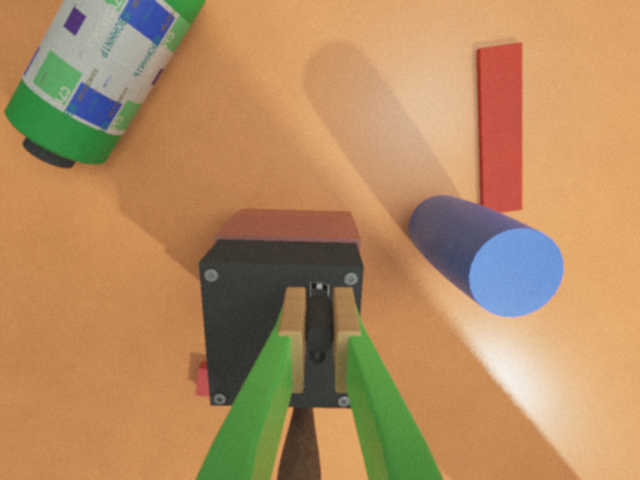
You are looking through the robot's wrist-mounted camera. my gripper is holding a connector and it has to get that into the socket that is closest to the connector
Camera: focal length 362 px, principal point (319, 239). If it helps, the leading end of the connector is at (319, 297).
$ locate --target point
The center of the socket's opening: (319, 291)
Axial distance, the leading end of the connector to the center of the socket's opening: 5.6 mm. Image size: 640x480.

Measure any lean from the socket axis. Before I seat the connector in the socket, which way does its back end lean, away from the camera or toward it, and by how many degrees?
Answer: Toward the camera, by 4 degrees.
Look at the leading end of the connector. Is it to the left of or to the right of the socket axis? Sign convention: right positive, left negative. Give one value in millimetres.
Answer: 0
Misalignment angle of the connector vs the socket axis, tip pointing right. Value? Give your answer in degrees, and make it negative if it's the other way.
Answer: 0
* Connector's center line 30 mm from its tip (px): (319, 330)
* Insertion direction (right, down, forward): [0.00, -0.31, 0.95]
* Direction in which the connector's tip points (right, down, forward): [0.00, -0.24, 0.97]
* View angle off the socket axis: 26°
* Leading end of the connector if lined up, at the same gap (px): (319, 297)
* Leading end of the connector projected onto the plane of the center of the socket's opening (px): (319, 291)
